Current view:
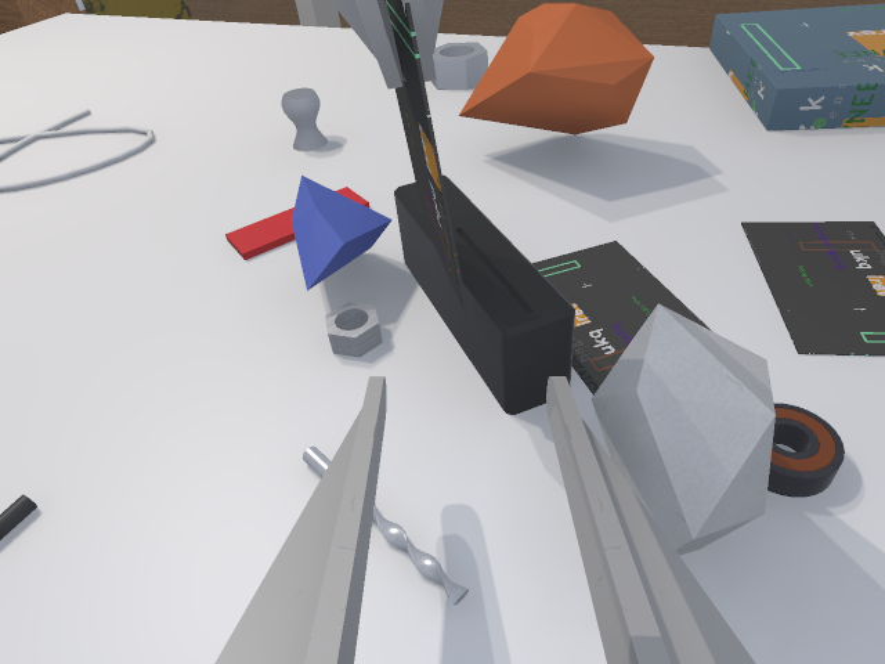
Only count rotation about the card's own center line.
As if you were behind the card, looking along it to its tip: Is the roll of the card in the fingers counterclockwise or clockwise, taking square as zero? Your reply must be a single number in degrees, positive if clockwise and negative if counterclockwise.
-11

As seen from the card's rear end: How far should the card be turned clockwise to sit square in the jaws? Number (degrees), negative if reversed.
11
